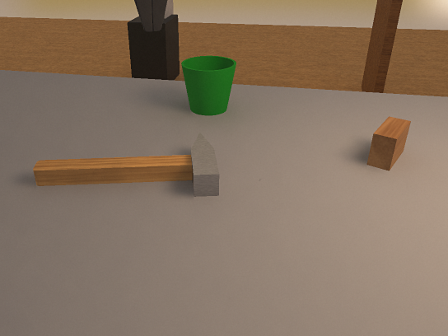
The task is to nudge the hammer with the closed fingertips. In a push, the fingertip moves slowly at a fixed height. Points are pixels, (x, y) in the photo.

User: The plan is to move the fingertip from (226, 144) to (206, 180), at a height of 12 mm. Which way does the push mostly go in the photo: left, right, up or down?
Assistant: down

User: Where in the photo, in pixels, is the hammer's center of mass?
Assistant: (194, 166)

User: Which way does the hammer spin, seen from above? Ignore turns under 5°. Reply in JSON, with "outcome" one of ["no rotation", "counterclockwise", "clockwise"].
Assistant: {"outcome": "clockwise"}
